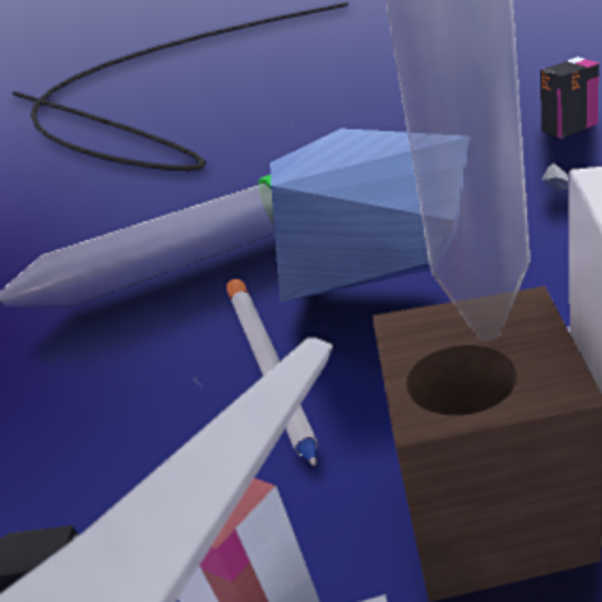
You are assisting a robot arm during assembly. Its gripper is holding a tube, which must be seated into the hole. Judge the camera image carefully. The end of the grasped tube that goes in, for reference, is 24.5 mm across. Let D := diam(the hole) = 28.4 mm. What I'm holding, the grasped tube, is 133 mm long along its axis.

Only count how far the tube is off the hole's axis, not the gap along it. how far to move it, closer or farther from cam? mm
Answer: closer, 12.3 mm

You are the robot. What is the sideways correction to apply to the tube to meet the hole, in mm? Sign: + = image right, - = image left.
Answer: -8.1 mm

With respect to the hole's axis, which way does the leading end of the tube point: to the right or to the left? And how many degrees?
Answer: Right, 1°

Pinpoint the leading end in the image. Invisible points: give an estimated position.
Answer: (488, 334)

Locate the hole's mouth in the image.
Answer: (461, 378)

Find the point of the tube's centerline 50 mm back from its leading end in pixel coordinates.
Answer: (467, 151)

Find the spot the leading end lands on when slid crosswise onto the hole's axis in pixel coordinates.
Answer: (460, 365)

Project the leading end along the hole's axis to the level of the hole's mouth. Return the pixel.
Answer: (489, 346)

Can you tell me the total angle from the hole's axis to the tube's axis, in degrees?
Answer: 1°
